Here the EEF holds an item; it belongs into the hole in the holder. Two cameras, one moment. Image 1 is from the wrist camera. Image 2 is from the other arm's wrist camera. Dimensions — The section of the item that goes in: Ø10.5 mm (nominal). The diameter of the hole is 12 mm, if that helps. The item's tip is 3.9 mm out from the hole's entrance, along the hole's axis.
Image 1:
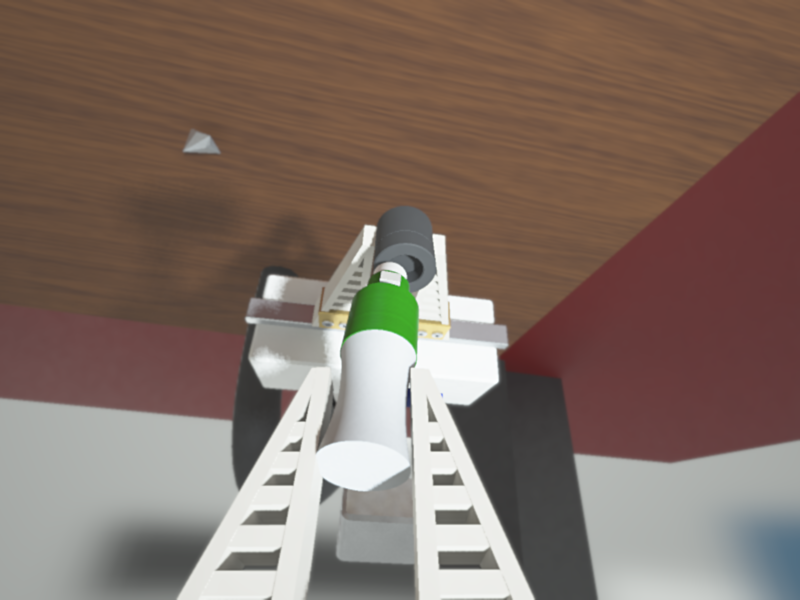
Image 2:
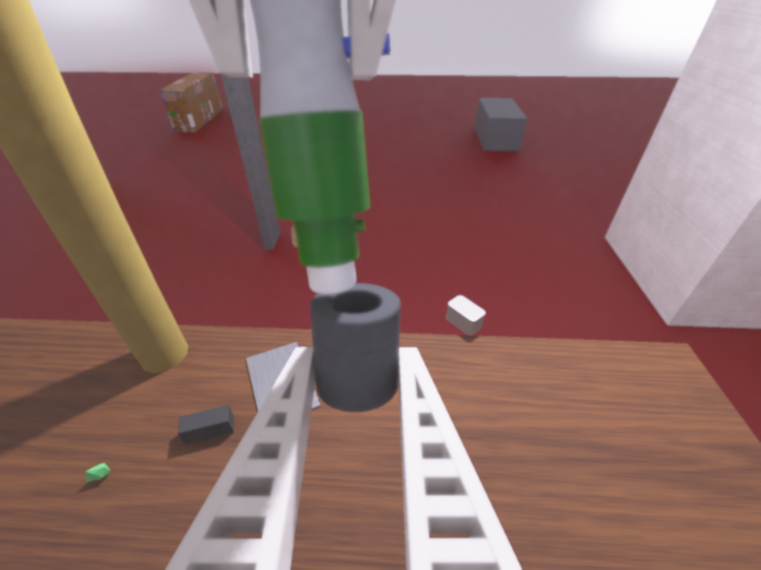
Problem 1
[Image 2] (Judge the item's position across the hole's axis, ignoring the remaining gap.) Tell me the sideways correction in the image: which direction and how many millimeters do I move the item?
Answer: Right, 5 mm
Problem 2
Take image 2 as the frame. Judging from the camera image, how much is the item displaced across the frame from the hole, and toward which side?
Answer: 5 mm toward the left
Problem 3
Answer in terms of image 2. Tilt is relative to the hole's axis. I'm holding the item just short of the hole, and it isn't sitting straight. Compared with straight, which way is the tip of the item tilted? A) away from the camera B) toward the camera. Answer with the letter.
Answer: B
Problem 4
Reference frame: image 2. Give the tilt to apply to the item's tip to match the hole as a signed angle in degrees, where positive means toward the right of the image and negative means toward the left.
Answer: -4°
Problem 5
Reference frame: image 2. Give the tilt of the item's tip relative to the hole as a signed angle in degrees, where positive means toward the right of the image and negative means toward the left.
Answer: +4°
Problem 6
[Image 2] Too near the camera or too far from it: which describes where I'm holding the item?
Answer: Too far from it.
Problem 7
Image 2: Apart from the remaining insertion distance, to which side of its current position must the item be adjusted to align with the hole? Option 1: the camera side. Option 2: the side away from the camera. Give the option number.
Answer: 1
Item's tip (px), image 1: (390, 275)
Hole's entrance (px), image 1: (405, 270)
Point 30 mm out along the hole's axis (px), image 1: (406, 338)
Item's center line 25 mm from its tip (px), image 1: (382, 328)
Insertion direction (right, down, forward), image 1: [-0.01, -0.68, 0.74]
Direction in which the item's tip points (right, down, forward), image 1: [0.06, -0.63, 0.77]
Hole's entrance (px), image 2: (355, 300)
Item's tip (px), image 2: (333, 285)
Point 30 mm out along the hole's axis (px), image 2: (352, 166)
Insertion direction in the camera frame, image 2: [-0.01, 0.91, 0.41]
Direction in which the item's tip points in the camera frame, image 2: [0.07, 0.93, 0.37]
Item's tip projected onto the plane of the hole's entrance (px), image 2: (334, 300)
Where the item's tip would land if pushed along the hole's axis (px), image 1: (390, 267)
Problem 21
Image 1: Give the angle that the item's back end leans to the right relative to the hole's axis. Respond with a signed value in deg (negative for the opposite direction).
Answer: -4
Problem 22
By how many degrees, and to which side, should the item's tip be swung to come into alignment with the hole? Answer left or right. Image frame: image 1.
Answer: 4 degrees, left
